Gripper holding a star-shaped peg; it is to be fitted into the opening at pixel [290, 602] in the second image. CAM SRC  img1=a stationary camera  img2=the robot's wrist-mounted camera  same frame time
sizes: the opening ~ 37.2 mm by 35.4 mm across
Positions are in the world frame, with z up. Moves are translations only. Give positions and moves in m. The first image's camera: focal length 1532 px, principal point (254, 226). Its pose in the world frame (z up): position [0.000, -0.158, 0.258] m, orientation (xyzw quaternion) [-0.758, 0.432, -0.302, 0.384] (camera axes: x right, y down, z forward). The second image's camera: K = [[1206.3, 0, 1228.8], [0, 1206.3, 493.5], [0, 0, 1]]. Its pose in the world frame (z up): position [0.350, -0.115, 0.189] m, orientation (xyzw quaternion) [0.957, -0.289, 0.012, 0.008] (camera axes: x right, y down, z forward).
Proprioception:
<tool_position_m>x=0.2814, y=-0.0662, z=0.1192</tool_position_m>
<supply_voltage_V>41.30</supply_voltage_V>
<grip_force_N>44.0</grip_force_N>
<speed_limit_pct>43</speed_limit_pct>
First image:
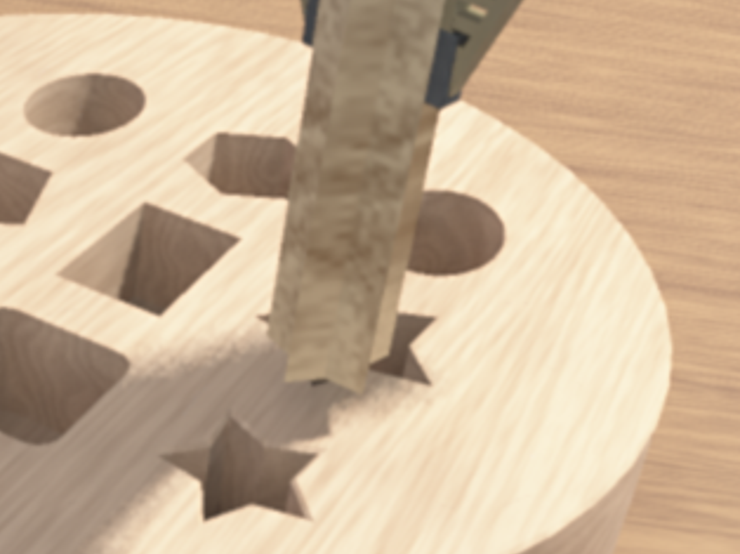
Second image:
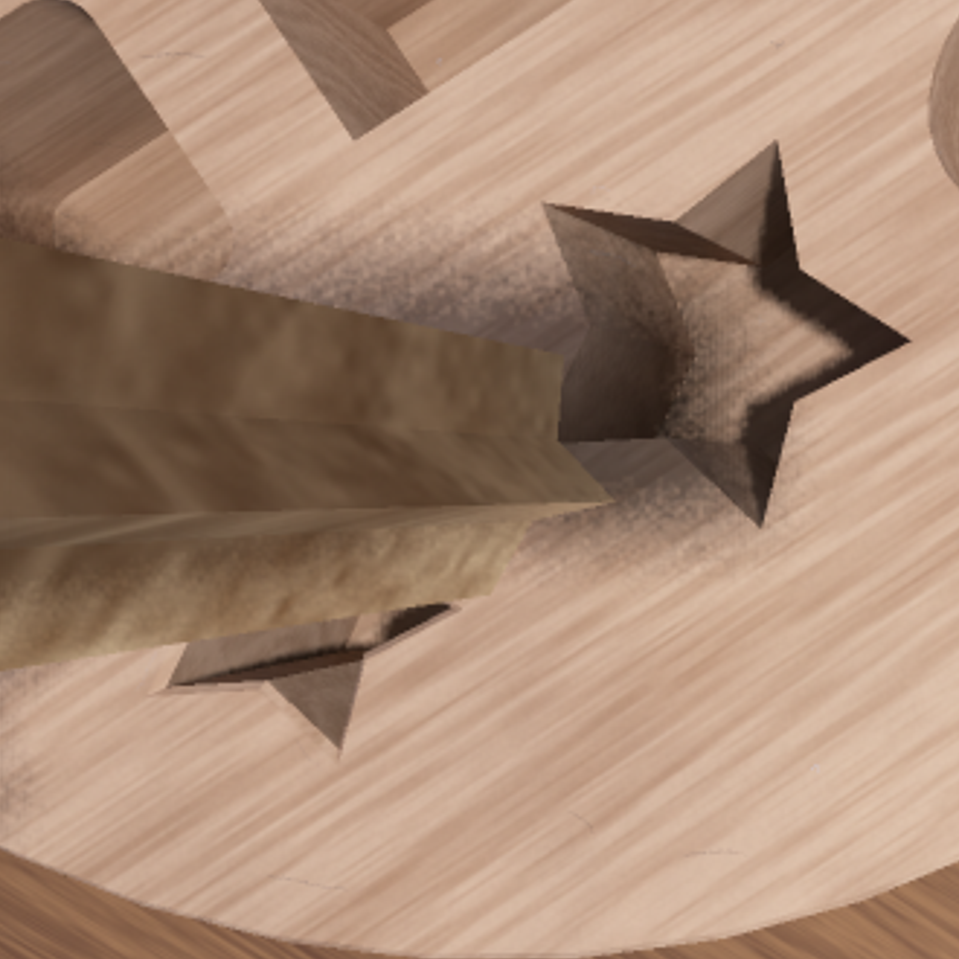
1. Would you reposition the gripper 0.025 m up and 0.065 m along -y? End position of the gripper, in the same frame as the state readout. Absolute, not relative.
x=0.2814, y=-0.1312, z=0.1442
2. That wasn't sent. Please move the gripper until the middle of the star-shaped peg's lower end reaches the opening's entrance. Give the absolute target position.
x=0.2460, y=-0.0637, z=0.1083
